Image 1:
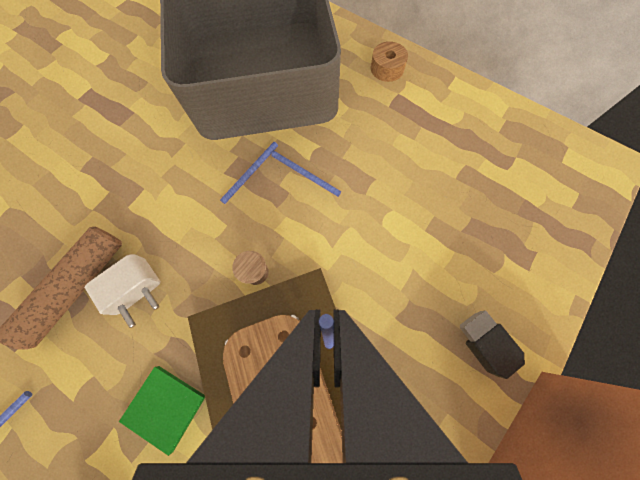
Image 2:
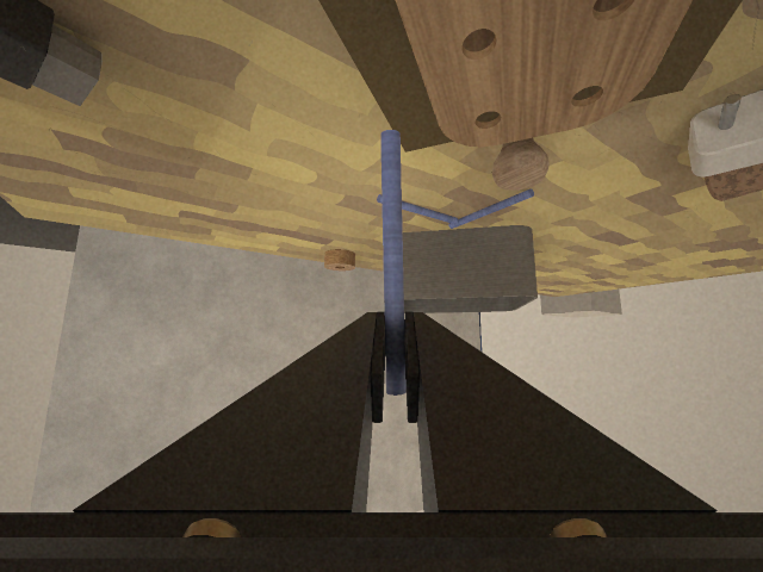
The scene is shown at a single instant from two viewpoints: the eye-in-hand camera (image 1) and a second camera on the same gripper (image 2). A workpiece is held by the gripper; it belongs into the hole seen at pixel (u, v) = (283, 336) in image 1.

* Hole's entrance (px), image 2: (487, 120)
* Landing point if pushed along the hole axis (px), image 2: (390, 110)

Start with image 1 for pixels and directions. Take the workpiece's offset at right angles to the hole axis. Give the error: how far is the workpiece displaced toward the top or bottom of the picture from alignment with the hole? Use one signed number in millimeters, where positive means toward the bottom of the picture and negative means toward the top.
+4.0 mm

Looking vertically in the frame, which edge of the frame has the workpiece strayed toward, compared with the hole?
The bottom edge
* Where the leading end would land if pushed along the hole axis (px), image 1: (329, 343)
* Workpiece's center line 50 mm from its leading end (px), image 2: (394, 320)
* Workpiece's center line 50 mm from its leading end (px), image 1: (327, 329)
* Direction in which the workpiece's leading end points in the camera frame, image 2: [-0.02, -1.00, 0.02]

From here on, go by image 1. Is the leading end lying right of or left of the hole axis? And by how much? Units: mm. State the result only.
Right, 27.9 mm
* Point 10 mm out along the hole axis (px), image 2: (489, 152)
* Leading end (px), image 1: (329, 343)
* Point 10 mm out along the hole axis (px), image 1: (281, 336)

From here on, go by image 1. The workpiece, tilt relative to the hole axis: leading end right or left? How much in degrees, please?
Right, 1.0°

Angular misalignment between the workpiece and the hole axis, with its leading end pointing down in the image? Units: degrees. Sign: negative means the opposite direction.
8.7

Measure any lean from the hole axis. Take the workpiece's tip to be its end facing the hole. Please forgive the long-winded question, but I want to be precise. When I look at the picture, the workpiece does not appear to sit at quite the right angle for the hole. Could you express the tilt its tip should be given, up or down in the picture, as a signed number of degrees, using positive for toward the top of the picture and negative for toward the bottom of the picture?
+8.7°
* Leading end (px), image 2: (390, 134)

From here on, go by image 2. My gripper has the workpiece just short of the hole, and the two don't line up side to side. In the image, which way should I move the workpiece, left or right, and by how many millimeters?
Right, 26.9 mm

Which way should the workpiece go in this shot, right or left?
It should go right.
